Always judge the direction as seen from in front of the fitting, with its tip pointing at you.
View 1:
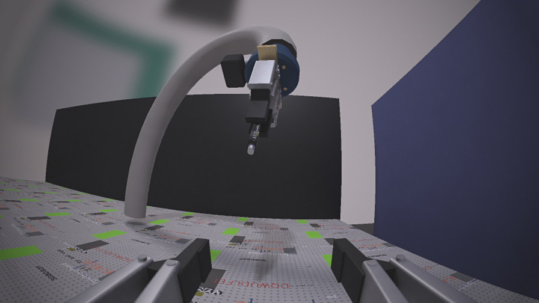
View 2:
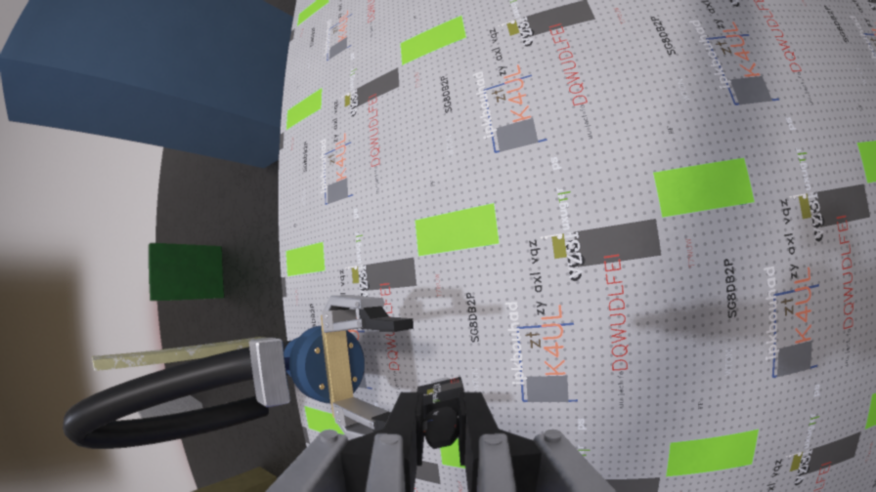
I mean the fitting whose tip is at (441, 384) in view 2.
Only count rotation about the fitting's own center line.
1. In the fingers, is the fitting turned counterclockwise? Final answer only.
No
